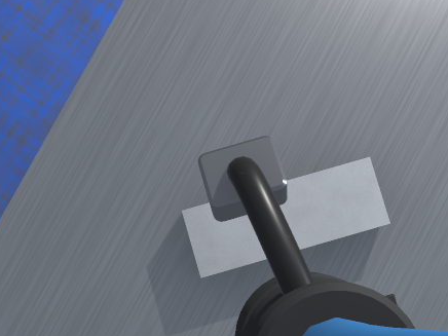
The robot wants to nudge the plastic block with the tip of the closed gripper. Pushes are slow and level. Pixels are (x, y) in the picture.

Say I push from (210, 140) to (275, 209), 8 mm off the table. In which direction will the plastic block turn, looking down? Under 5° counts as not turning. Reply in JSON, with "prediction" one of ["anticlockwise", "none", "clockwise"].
{"prediction": "none"}
